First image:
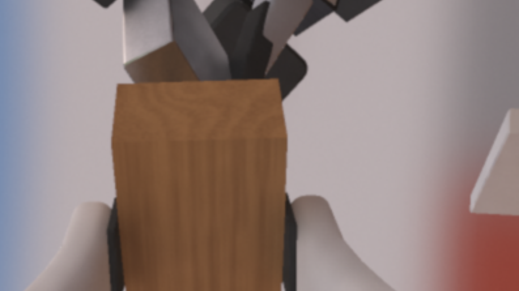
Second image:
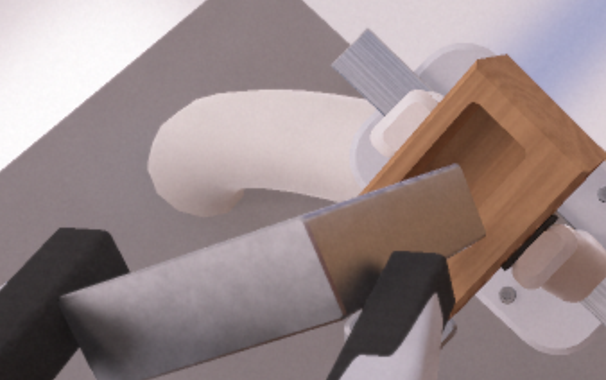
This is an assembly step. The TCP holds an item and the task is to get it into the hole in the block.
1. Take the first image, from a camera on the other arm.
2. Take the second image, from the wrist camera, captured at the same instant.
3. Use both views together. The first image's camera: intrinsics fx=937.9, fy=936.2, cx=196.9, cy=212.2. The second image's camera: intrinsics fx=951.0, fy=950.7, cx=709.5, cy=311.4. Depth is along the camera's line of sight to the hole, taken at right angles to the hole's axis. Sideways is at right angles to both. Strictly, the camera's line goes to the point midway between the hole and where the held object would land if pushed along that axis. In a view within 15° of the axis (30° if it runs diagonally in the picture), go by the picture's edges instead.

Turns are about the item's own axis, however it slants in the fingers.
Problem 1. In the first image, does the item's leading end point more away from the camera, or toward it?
Toward

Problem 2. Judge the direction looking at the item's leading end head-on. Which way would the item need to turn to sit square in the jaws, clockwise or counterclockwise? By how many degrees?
Counterclockwise, 21 degrees

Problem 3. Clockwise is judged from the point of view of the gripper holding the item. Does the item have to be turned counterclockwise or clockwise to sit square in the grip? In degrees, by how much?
Clockwise, 21 degrees

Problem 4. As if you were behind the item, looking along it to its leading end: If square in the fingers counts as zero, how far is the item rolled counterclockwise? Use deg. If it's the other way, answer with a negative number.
+21
